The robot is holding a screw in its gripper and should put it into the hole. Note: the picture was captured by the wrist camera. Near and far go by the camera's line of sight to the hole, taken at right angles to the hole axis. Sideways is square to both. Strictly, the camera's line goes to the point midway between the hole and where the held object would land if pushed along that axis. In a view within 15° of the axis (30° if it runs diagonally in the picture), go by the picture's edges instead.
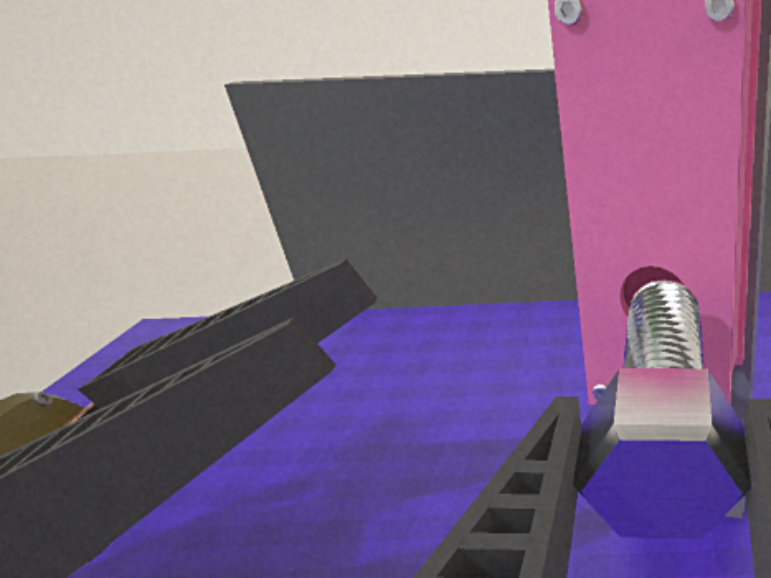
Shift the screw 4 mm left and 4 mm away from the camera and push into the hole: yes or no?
No. Tilt the screw's back end 13° left, pivoting on its leading end. Then make that move, and guide it straight in.
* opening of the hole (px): (654, 300)
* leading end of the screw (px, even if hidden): (664, 310)
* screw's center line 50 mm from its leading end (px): (662, 426)
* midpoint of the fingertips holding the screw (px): (662, 426)
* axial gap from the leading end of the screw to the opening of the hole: 11 mm
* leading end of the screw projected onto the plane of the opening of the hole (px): (672, 295)
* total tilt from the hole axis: 13°
